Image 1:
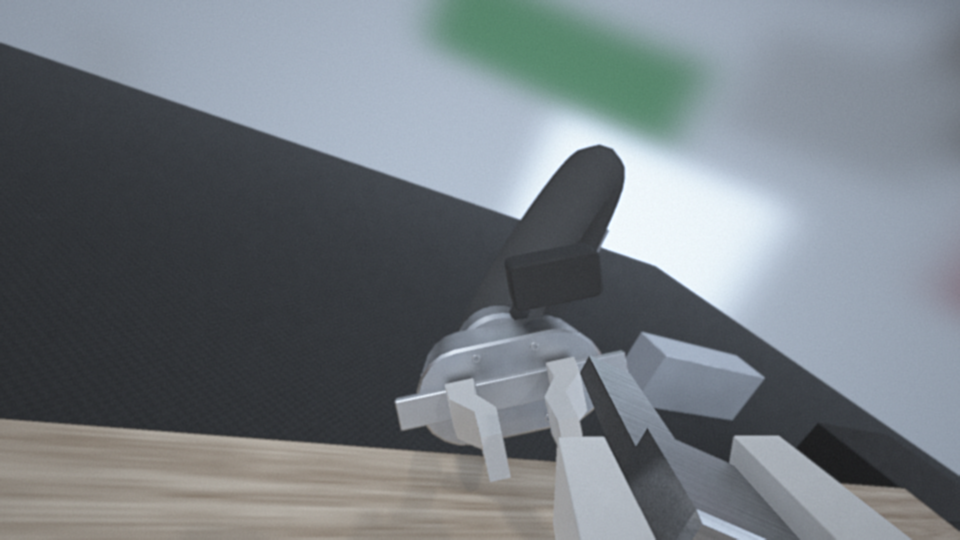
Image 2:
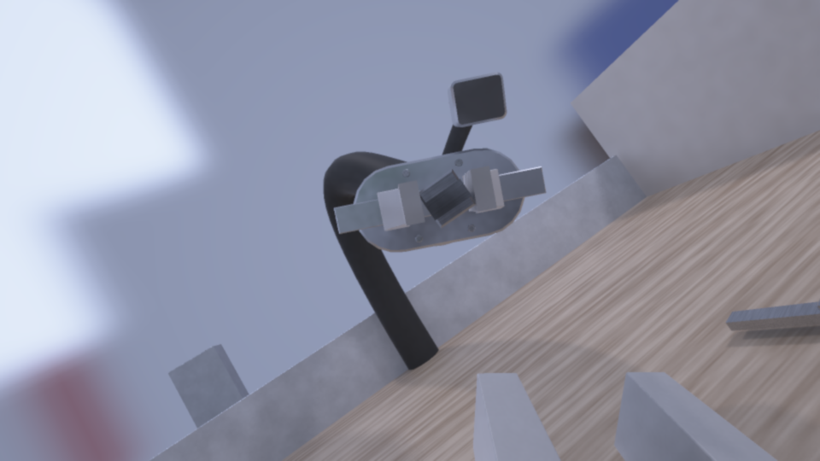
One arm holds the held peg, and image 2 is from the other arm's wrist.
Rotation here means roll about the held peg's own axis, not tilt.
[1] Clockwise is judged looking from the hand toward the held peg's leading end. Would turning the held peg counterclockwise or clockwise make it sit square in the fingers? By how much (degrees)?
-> counterclockwise, 23.7 deg

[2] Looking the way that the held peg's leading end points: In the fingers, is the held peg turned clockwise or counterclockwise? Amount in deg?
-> clockwise, 23.7 deg

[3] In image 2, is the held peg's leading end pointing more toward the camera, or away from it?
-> toward
